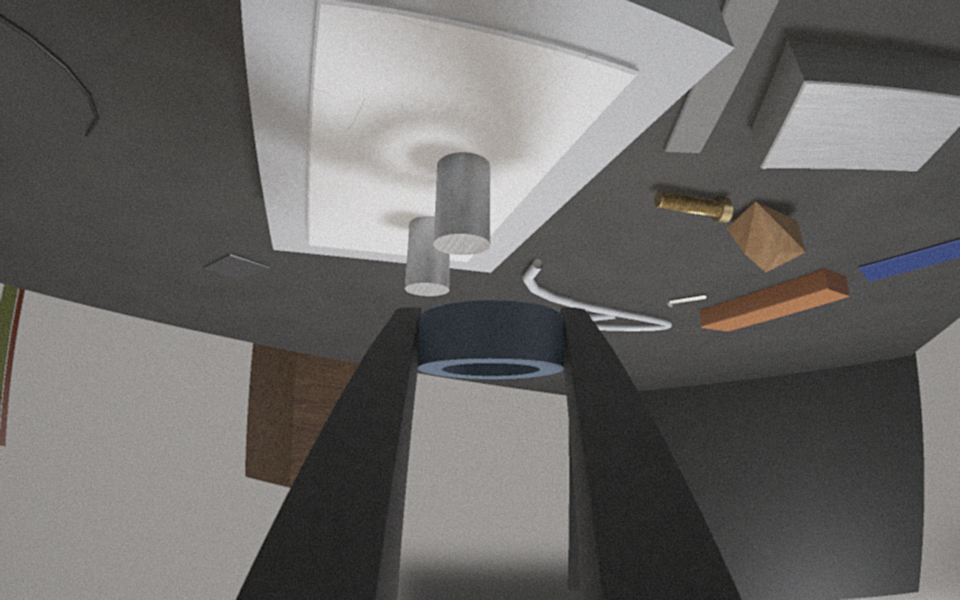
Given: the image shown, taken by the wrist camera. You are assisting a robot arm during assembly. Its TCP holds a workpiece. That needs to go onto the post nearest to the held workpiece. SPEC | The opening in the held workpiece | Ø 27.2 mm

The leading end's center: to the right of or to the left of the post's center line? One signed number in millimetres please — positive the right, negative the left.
+8.4
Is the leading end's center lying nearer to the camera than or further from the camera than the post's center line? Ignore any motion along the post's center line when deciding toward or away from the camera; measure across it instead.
further
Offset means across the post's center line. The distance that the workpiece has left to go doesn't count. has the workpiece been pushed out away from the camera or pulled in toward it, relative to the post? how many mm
pushed out away from the camera, 4.1 mm
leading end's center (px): (490, 318)
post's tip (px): (461, 245)
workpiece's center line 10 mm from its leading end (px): (490, 354)
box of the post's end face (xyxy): [433, 233, 490, 255]
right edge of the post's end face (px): (490, 245)
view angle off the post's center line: 68 degrees
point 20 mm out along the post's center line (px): (460, 313)
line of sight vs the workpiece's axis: 76 degrees
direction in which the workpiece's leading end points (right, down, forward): [0.01, -0.96, 0.27]
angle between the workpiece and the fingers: 32 degrees
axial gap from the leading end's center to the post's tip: 20.5 mm
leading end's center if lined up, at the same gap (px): (460, 315)
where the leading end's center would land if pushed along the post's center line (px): (490, 250)
